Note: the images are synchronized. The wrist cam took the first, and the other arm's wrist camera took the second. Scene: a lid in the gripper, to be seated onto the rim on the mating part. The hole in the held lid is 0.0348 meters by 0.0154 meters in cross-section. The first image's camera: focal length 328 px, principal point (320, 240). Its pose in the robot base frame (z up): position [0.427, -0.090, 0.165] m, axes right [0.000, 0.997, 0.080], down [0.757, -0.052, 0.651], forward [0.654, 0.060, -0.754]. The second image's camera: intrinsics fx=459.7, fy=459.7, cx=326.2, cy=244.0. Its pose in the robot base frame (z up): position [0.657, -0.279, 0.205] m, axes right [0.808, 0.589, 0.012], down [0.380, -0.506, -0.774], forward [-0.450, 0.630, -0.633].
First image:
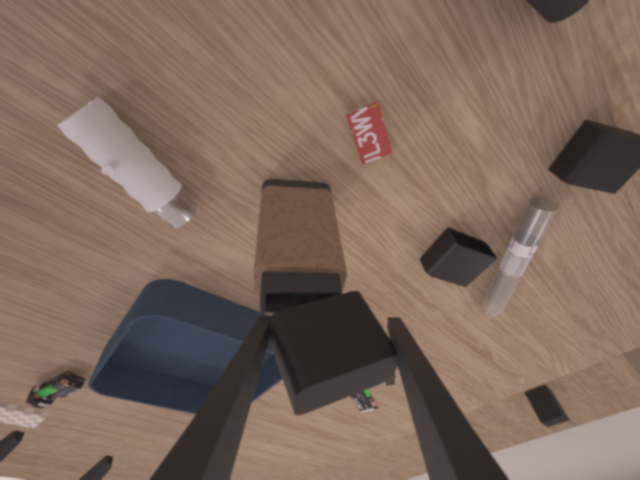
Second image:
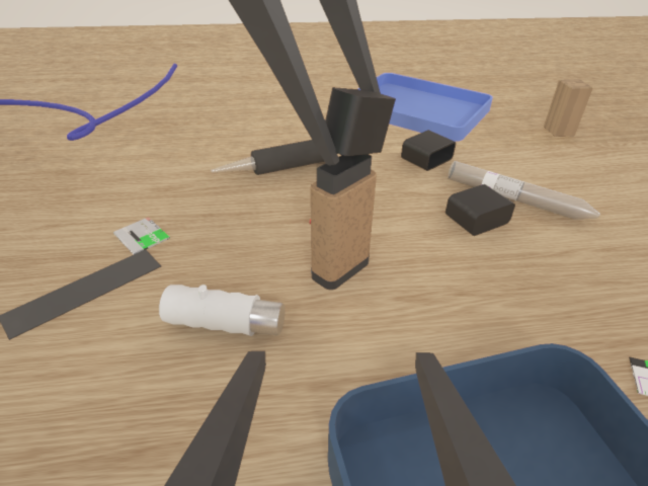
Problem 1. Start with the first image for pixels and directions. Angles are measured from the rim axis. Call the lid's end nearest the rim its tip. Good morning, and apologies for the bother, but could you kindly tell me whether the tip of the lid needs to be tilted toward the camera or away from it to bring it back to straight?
Away
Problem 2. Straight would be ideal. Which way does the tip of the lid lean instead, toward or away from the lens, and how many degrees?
Toward the lens, 2°
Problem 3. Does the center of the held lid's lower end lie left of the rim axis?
no
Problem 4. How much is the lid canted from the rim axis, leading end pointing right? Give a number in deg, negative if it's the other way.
-18
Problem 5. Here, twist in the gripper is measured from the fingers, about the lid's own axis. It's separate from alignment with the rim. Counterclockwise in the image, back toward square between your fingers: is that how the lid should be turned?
Yes
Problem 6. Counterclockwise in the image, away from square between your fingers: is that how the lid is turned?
No
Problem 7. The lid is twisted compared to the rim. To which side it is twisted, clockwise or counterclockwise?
Counterclockwise
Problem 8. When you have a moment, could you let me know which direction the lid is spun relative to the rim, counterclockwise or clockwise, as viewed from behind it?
Counterclockwise
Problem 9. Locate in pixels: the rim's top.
(301, 303)
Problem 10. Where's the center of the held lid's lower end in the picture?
(315, 315)
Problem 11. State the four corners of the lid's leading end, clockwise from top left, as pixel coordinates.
(267, 313), (362, 287), (354, 317), (268, 343)
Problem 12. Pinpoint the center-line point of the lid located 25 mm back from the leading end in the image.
(342, 371)
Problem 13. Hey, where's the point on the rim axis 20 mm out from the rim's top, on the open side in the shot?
(303, 347)
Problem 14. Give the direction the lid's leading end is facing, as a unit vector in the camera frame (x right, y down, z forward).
[-0.38, -0.62, 0.68]
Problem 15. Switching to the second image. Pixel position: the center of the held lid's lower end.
(351, 148)
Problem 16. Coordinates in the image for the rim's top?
(344, 162)
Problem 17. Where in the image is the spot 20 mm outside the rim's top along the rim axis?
(346, 128)
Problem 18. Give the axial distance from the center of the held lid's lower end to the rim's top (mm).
6 mm
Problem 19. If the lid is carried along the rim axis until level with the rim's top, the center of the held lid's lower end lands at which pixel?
(351, 158)
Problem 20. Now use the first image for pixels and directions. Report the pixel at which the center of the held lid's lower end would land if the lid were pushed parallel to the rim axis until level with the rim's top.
(314, 303)
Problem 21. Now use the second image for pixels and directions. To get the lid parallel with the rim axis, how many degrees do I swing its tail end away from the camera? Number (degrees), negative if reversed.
-15
